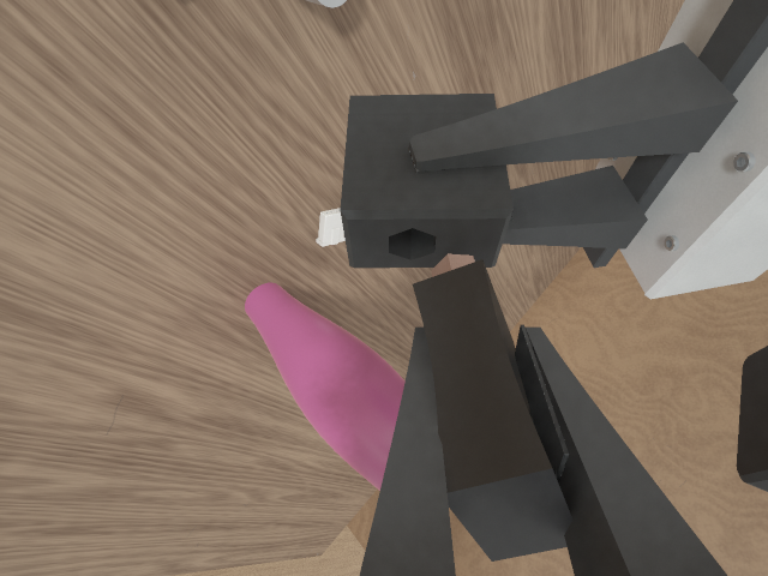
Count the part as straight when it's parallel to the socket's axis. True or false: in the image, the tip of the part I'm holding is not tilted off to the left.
False
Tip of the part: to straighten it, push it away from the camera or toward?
Toward
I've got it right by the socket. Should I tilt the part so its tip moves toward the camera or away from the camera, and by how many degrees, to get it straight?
Tip toward the camera, 18°
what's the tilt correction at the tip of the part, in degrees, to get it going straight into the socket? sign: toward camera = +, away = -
+18°
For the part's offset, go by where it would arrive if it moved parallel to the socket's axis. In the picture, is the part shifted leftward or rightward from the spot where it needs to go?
It's shifted rightward.
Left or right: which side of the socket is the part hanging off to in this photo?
right
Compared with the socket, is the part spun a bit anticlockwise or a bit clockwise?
anticlockwise
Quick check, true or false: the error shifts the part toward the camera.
False
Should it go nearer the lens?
Yes
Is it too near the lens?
No
